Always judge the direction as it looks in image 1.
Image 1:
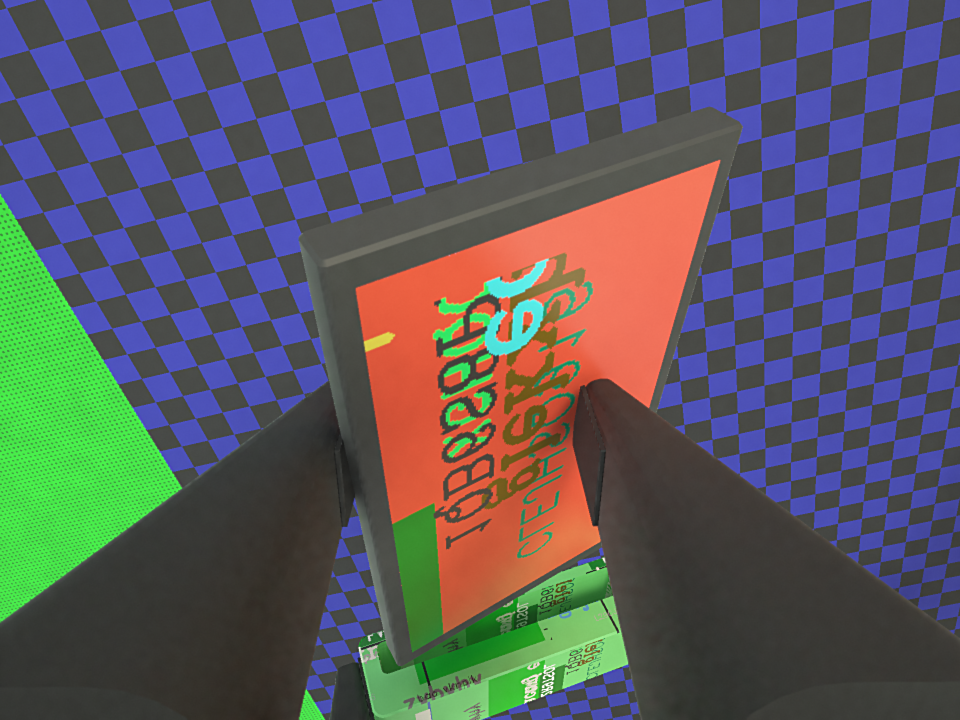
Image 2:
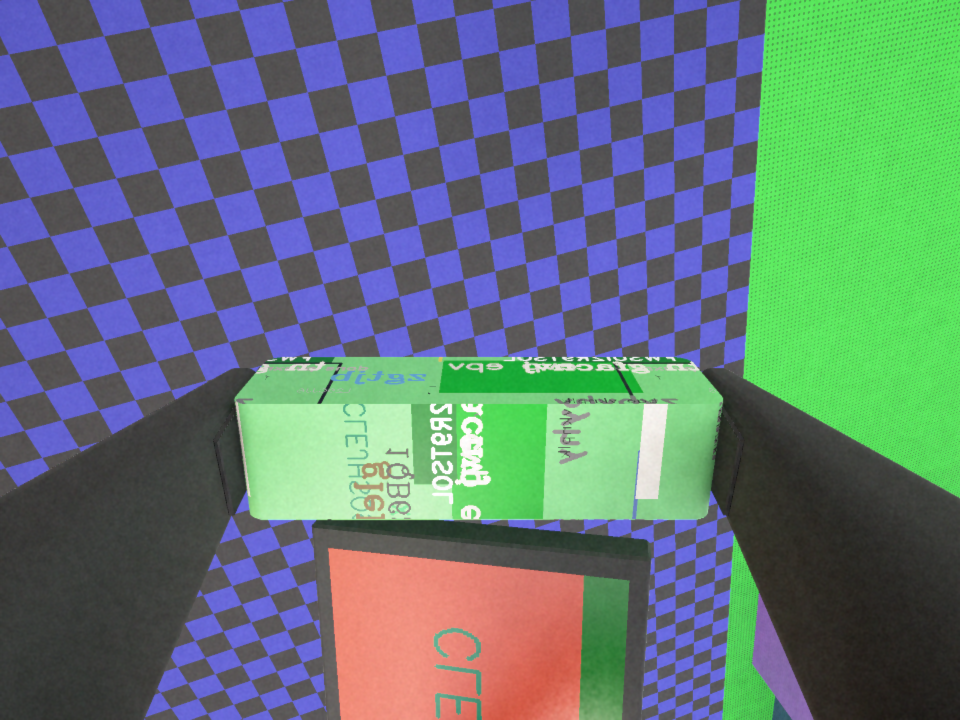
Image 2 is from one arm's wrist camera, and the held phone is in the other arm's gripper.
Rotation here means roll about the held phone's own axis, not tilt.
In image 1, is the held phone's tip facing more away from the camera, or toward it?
Away
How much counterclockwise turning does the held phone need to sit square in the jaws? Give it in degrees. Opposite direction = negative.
-30.8
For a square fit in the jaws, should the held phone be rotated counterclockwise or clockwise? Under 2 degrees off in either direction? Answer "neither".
Clockwise
